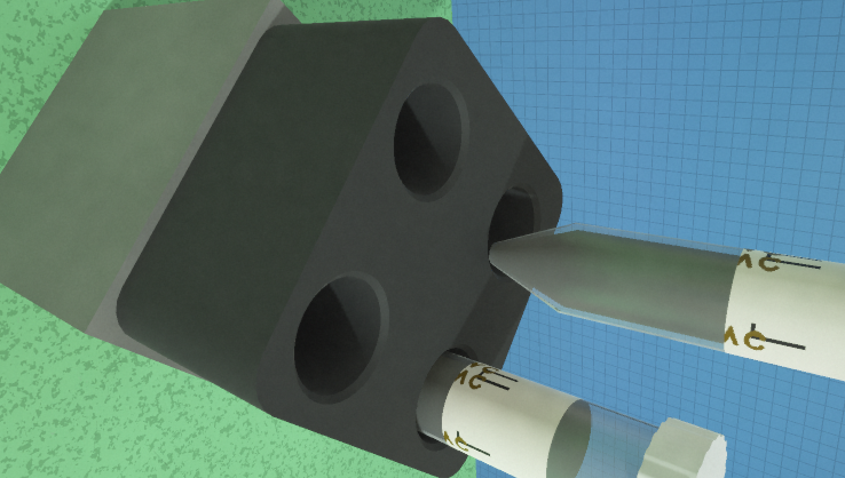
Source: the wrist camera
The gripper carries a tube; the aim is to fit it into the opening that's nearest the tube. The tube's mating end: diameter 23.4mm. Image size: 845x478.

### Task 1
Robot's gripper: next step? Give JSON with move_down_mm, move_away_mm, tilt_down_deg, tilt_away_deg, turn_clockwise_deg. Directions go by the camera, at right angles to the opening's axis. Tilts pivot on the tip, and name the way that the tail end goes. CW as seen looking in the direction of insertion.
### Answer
{"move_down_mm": -6.9, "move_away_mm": 16.3, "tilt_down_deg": 1, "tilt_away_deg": -5, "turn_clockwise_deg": 0}
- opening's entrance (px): (515, 232)
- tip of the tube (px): (494, 253)
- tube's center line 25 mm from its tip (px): (584, 271)
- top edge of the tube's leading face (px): (495, 242)
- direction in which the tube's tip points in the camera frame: [-0.80, -0.14, 0.58]
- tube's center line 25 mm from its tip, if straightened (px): (580, 272)
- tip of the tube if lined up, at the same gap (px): (527, 235)
